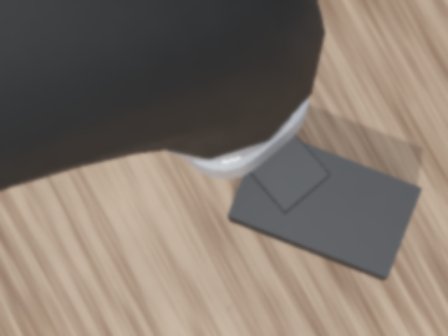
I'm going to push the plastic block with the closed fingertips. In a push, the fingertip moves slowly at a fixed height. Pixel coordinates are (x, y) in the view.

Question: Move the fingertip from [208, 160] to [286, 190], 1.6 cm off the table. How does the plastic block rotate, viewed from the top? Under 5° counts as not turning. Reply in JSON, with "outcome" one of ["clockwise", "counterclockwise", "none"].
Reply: {"outcome": "none"}
